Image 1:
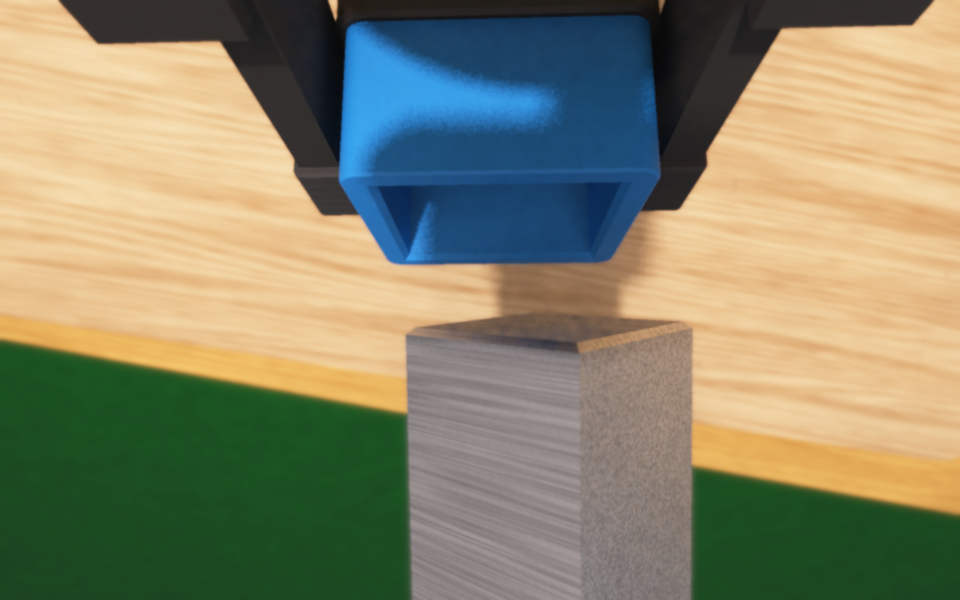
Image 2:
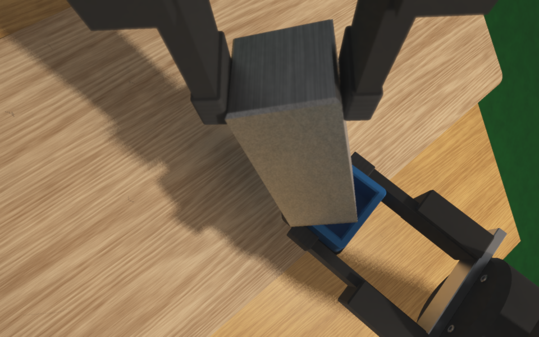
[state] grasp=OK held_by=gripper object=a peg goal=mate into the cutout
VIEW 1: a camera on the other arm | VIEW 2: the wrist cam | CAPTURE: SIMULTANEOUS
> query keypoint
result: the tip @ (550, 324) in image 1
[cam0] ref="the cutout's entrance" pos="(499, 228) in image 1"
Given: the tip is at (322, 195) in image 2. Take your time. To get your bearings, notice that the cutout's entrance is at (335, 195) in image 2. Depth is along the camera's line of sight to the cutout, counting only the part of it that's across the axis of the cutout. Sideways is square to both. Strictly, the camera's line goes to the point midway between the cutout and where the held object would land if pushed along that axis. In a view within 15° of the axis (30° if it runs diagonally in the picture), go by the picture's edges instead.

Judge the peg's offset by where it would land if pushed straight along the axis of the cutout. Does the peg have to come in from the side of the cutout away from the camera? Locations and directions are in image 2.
No

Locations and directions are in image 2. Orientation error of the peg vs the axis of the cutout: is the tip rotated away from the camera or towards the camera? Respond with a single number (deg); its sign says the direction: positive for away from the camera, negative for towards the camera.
-3

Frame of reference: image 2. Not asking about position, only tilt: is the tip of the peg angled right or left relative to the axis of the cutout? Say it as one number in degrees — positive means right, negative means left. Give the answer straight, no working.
+17
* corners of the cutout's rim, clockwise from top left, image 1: (375, 188), (623, 184), (589, 256), (409, 259)
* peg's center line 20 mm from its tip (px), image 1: (551, 439)
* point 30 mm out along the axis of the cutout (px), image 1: (500, 408)
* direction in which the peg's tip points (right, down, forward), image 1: [-0.02, -1.00, -0.07]
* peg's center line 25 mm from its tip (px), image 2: (315, 173)
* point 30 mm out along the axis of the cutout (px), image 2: (343, 181)
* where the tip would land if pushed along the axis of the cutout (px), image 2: (319, 201)
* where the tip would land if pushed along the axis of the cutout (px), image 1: (548, 236)
